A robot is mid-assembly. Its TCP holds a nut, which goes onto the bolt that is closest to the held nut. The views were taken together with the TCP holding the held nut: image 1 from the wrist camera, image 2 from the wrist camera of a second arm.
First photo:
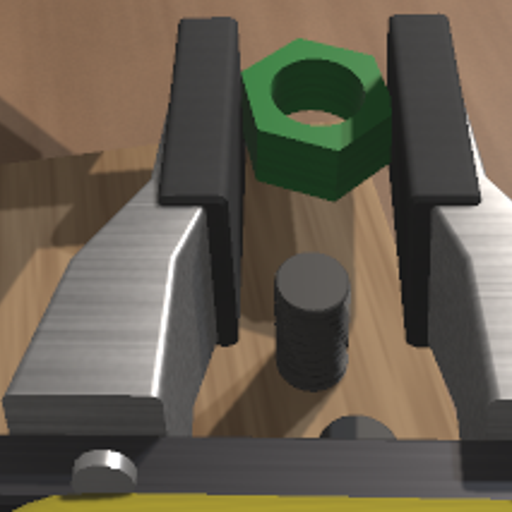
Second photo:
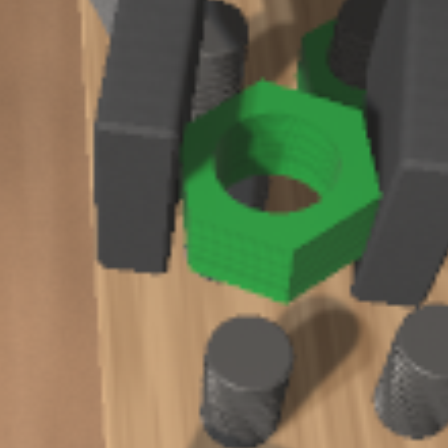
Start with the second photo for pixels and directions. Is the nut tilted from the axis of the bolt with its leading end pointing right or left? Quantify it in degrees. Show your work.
Leading end at (271, 221)
10 mm back along its center line: (278, 150)
If it were straight, that would be at (282, 152)
The difference has a component of 4.2 px left
At about 11.96 px/mm, that's 4.2 / 11.96 = 0.4 mm
Its tail end leans asin(0.4 / 10) = 2° that way, so its leading end points right
=> 2° right
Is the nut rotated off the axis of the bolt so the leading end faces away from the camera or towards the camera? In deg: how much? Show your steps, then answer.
If it were straight, the nut would be seen about 35° from end-on
It's seen about 36° from end-on
Its tail end leans 36 - 35 = 1° away from the camera, so its leading end points towards the camera
=> 1° towards
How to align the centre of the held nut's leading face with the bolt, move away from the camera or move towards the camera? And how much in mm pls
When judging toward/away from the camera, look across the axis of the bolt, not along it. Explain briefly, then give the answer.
The second photo: leading end at (271, 221), bolt at (249, 351)
The first photo: leading end at (314, 143), bolt at (312, 280)
Let g be the gap along the axis, d the offset away from the second photo's camera, and s the offset to the right in the second photo
s ≈ 0.0 mm
In the second photo it looks 12.0 mm out along the axis: 0.48 g + 0.88 d = 12.0
In the first photo it looks 15.3 mm out along the axis: 0.63 g - 0.78 d + 0.01 s = 15.3
Solving: g = 24.6 mm, d = 0.2 mm
=> 0.2 mm towards
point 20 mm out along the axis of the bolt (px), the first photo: (313, 169)
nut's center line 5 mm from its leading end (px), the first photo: (316, 113)
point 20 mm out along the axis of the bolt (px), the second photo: (266, 250)
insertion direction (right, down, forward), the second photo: [0.02, 0.44, 0.90]
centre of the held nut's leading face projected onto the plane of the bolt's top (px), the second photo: (250, 349)
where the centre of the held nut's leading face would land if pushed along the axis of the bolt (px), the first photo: (312, 282)
